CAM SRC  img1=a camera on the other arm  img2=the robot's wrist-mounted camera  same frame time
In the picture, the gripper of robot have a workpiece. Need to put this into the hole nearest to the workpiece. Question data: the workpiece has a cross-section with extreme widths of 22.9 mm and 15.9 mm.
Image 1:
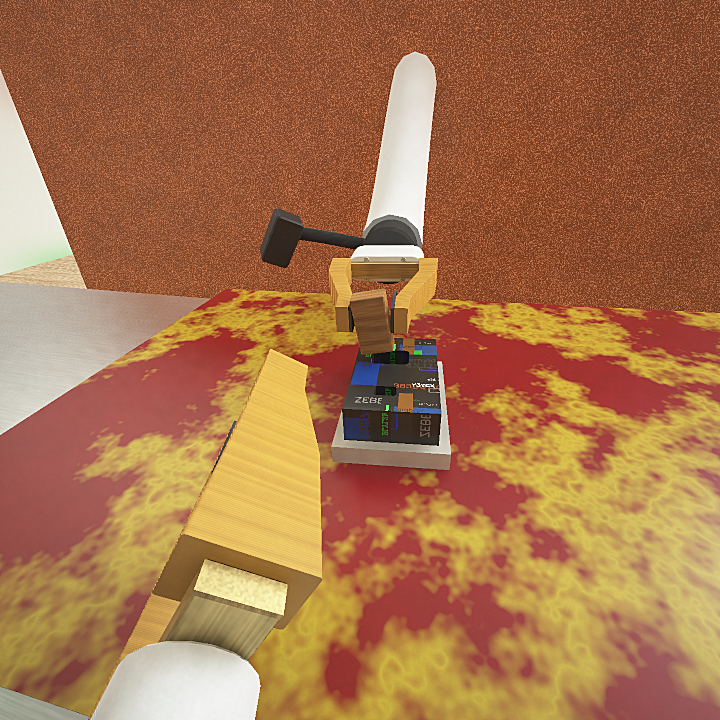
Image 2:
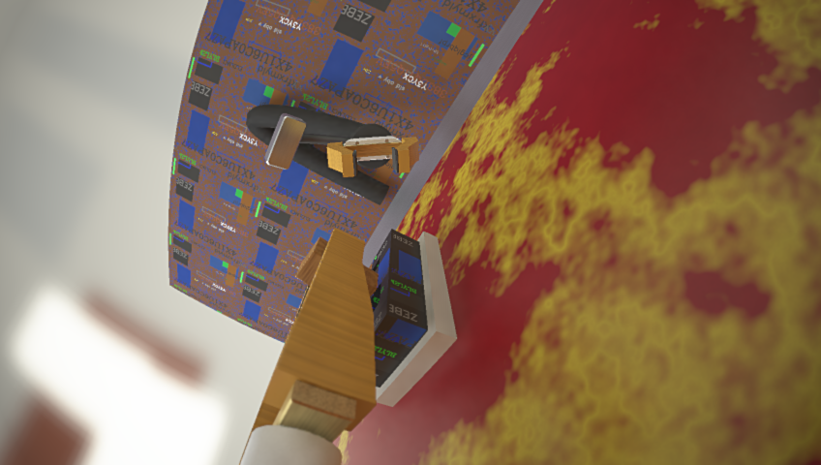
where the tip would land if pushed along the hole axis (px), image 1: [378, 356]
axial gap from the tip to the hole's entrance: 0.64 cm
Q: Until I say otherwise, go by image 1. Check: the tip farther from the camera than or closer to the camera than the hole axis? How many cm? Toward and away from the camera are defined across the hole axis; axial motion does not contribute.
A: farther, 0.12 cm
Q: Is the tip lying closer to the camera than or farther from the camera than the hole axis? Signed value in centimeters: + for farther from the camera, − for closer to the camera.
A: 0.12
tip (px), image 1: [378, 348]
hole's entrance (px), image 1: [390, 356]
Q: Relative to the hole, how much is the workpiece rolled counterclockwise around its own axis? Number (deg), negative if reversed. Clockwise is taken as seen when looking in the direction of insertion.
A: 0
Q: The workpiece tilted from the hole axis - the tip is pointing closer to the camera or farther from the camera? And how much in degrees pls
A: closer, 1°
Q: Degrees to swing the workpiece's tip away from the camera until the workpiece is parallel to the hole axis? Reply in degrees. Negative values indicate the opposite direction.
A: 1
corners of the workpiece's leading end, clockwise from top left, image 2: [379, 273], [377, 289], [354, 314], [357, 297]
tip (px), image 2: [366, 293]
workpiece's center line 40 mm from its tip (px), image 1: [367, 295]
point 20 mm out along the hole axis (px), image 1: [390, 331]
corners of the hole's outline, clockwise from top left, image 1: [372, 349], [409, 350], [408, 364], [369, 363]
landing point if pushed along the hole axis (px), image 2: [376, 297]
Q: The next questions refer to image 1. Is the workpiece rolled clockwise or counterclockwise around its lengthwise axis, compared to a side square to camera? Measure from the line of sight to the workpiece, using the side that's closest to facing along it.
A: clockwise
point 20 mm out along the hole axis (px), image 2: [340, 293]
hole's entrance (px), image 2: [370, 306]
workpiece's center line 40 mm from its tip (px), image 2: [308, 256]
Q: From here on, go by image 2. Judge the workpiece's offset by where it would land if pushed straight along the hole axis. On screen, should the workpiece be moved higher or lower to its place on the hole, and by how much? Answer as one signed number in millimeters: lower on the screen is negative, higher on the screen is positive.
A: -6.4 mm
